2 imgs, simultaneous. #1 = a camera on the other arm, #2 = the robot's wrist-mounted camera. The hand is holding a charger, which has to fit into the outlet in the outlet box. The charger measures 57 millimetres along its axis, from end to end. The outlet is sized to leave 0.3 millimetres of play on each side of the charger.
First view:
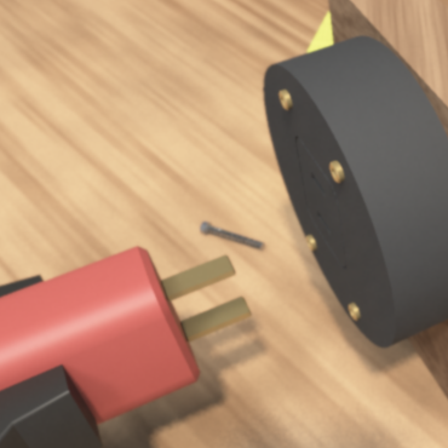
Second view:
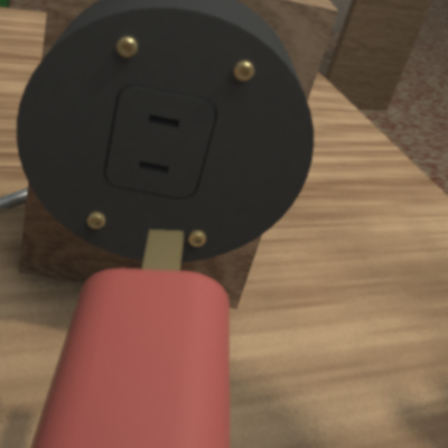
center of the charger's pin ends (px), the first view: [240, 285]
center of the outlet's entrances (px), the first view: [321, 204]
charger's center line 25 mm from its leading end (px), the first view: [130, 329]
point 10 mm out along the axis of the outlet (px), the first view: [280, 220]
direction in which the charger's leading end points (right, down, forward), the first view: [0.89, -0.38, 0.26]
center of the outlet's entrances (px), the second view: [158, 145]
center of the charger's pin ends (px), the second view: [167, 257]
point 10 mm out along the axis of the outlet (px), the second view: [154, 171]
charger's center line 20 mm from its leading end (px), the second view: [153, 358]
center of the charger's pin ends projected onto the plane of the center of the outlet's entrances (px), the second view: [174, 181]
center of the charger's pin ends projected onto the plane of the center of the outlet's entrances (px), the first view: [335, 245]

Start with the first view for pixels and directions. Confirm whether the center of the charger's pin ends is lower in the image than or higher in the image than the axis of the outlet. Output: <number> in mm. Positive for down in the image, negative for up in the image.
10.0

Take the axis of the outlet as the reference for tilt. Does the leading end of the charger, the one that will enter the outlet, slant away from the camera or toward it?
toward

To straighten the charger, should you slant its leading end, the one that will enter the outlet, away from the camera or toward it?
away

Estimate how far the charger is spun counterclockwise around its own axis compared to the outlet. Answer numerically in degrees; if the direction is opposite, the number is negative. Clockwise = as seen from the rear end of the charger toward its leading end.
12

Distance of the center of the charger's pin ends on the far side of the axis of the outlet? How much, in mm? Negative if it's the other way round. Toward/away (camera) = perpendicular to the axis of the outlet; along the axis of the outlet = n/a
3.2

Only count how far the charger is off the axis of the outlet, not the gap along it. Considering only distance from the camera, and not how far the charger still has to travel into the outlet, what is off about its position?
It is too far from the camera

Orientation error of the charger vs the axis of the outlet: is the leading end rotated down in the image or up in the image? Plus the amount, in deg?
0°

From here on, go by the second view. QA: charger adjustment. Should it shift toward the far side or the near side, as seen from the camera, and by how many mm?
Near side, 9.4 mm

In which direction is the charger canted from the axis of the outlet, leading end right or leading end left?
right

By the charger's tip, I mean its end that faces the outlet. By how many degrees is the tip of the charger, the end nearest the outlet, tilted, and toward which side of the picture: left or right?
2° to the right
